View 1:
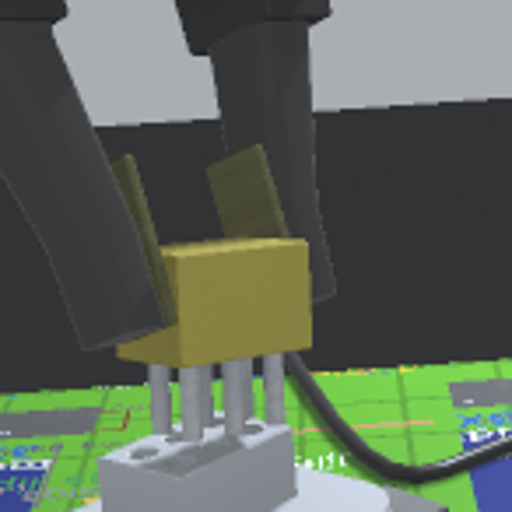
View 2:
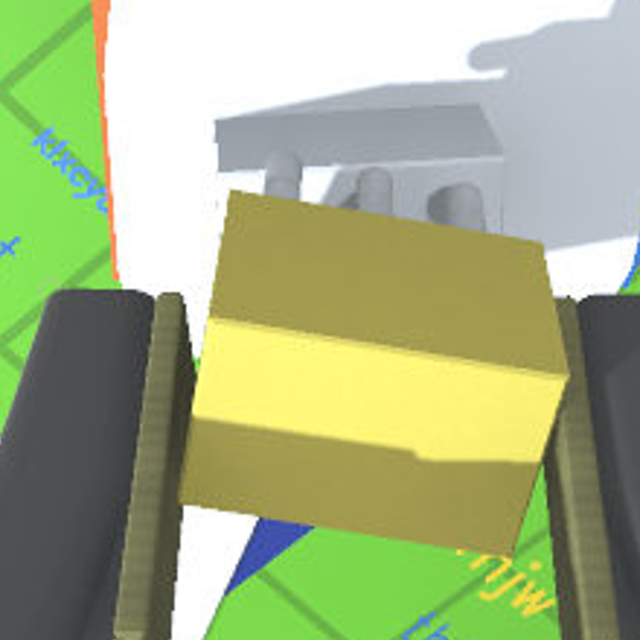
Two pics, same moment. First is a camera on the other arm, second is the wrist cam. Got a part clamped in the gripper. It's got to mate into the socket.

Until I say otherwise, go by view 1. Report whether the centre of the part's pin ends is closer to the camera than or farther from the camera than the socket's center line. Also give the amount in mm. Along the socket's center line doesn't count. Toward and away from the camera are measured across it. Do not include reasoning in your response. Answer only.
Closer, 3.4 mm
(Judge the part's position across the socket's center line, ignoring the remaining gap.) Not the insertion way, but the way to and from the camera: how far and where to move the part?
3.4 mm farther from the camera
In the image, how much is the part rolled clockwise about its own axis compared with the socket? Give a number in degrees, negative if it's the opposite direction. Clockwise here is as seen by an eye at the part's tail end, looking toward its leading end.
11
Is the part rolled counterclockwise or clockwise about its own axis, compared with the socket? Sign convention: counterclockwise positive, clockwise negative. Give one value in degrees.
-11
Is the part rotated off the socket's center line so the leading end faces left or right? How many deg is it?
Left, 2°
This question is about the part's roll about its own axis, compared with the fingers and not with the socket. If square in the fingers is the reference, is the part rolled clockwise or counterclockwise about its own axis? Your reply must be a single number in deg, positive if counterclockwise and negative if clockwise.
-11
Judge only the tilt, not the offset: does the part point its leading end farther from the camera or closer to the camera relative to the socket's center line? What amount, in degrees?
Closer, 9°
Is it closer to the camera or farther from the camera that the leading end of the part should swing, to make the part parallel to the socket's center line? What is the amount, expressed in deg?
Farther, 9°
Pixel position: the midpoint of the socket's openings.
[195, 441]
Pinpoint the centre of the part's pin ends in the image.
[219, 429]
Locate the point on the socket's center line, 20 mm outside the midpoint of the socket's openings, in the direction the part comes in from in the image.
[184, 320]
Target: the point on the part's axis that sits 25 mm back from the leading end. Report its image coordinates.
[211, 269]
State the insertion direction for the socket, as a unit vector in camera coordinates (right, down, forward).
[0.07, 0.96, 0.26]
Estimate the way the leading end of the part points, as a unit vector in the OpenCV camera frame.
[0.04, 0.99, 0.11]
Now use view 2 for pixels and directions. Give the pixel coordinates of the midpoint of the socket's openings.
[364, 254]
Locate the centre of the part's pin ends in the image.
[365, 219]
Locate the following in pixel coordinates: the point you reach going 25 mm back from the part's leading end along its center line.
[366, 409]
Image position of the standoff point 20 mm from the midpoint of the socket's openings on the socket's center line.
[399, 382]
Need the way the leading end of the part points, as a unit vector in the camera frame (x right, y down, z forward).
[0.05, -0.43, 0.90]
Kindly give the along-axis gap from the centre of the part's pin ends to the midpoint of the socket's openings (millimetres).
2.9 mm
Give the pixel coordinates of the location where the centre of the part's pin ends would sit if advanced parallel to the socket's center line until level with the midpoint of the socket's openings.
[361, 204]
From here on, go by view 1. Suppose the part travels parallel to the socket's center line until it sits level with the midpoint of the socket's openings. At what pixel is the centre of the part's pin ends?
[221, 446]
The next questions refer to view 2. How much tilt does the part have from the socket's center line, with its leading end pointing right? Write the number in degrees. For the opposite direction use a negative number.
9
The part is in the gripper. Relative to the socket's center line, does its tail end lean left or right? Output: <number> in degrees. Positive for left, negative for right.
9
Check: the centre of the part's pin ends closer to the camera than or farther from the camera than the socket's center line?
Closer
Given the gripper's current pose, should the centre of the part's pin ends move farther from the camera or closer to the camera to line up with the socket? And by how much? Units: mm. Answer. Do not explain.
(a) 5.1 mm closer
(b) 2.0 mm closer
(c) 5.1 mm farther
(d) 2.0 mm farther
c
